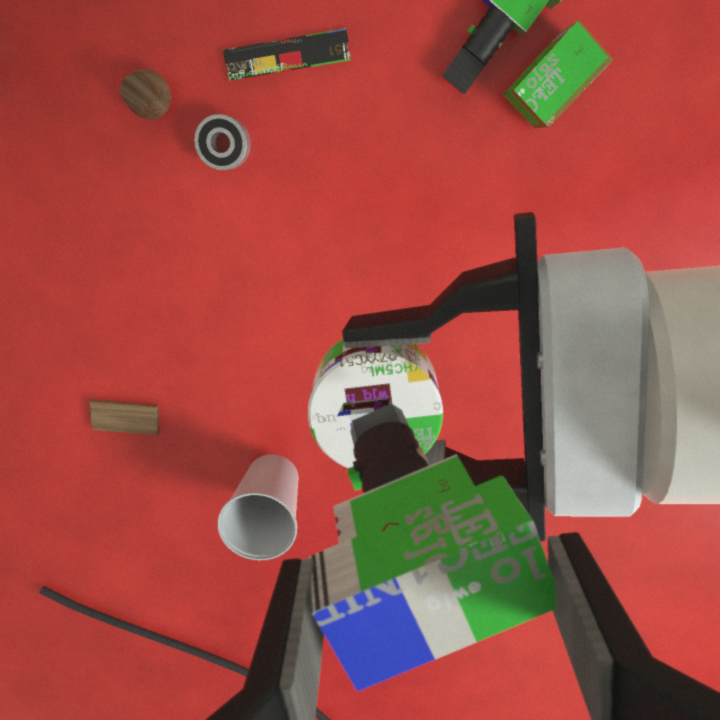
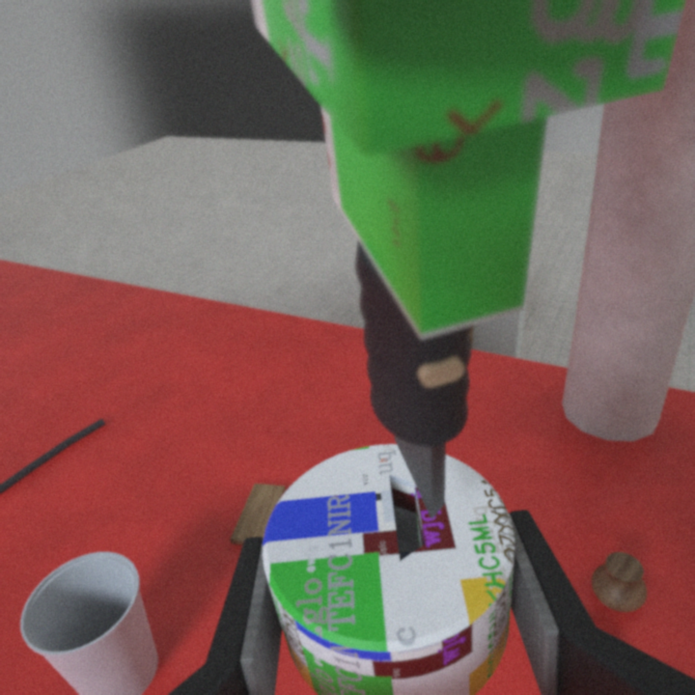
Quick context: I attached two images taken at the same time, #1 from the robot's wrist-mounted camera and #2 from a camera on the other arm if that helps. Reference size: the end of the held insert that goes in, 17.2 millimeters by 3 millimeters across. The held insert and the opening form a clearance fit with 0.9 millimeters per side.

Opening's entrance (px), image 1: (366, 406)
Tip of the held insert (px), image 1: (373, 415)
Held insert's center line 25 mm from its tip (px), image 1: (388, 456)
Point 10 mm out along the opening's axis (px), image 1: (365, 421)
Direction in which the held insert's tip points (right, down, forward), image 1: [-0.13, -0.35, 0.93]
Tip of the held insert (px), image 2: (420, 475)
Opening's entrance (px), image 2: (406, 513)
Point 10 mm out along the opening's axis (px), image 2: (403, 473)
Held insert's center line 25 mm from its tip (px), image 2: (416, 368)
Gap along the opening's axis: 12.1 mm
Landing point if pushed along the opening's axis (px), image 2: (423, 524)
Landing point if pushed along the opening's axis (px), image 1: (374, 398)
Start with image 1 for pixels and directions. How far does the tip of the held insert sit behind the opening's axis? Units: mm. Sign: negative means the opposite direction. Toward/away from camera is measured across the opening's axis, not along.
-3.1
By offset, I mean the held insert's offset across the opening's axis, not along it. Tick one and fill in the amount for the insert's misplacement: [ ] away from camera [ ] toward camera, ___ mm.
Toward camera, 3.1 mm
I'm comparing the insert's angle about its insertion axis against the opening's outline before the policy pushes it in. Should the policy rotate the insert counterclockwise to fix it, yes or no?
No.
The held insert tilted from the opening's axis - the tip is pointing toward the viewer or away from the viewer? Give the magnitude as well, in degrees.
Away, 2°
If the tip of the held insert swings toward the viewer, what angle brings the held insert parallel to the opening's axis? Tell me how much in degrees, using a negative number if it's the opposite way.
+2
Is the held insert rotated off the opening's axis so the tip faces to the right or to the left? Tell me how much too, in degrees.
Left, 9°
